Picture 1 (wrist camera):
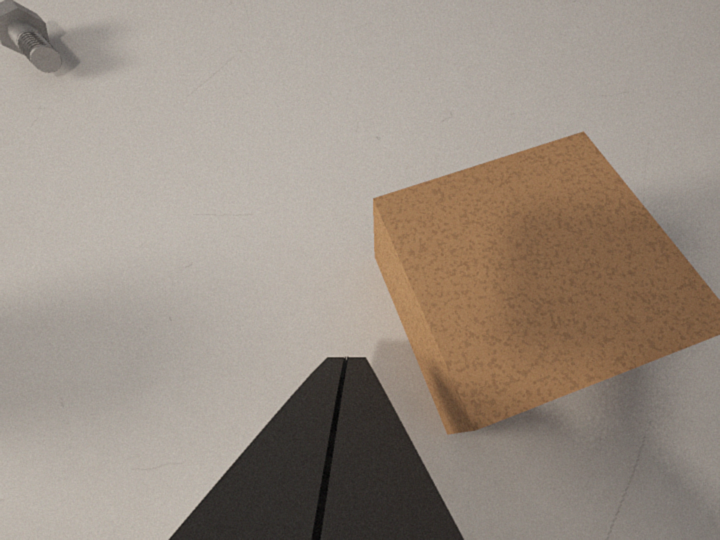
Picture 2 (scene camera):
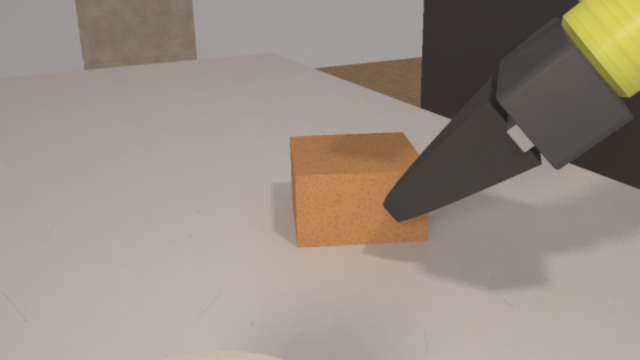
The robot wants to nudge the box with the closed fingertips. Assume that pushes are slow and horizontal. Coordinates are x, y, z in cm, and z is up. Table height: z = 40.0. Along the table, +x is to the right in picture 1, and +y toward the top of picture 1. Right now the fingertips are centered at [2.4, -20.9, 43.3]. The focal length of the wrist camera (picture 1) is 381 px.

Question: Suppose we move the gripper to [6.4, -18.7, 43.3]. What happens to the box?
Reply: It slides along with almost no turn.
